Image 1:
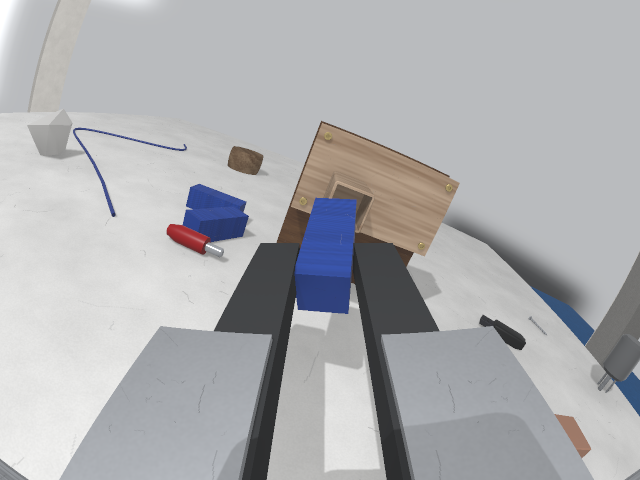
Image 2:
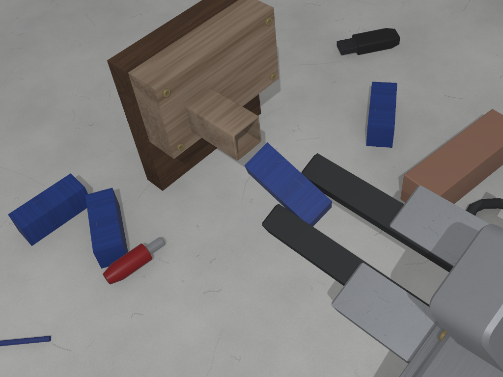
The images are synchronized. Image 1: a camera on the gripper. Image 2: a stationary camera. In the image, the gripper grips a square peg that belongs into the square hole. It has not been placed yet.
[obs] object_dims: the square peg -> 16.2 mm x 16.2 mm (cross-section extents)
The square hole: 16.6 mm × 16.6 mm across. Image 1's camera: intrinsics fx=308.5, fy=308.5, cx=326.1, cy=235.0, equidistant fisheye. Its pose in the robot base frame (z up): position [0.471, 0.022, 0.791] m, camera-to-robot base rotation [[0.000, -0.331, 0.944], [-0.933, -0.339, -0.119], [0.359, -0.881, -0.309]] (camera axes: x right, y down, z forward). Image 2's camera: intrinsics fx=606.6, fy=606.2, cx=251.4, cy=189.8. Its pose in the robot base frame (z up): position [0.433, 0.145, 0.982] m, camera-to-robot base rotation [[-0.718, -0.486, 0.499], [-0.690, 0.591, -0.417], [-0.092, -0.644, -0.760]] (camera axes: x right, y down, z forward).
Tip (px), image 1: [335, 215]
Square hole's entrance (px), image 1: [348, 207]
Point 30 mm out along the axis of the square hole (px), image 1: [353, 229]
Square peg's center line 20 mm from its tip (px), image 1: [330, 246]
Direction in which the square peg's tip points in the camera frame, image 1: [0.12, -0.60, 0.79]
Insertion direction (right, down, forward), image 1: [0.00, -0.33, 0.94]
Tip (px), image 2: [257, 158]
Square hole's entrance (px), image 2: [248, 138]
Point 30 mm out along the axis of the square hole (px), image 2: [291, 166]
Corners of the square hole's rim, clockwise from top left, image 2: [234, 136], [257, 118], [260, 141], [238, 159]
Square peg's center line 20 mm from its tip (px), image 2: [286, 184]
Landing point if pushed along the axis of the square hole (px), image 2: [241, 147]
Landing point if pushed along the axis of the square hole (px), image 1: [335, 208]
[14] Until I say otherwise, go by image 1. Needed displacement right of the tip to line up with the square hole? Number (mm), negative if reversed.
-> 5.7
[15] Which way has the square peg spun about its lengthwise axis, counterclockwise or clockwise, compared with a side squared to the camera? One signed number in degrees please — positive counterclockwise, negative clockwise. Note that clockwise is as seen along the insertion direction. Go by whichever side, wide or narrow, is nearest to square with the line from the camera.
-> 8
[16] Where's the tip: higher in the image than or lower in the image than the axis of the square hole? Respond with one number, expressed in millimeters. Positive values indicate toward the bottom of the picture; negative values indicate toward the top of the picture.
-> 0.5
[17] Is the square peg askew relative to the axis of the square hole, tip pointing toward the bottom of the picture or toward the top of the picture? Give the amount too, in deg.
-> Up, 17°
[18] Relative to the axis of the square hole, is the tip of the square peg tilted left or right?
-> Right
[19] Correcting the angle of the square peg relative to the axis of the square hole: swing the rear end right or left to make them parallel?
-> Right
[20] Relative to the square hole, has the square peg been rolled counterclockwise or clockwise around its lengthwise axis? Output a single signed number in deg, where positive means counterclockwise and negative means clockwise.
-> 21
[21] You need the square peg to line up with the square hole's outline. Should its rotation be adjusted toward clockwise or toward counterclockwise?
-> It should be adjusted toward clockwise.
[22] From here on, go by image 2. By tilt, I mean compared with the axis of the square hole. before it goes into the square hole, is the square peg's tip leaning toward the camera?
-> yes
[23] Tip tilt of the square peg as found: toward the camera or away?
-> As found, the tip is tilted 16° toward the camera.
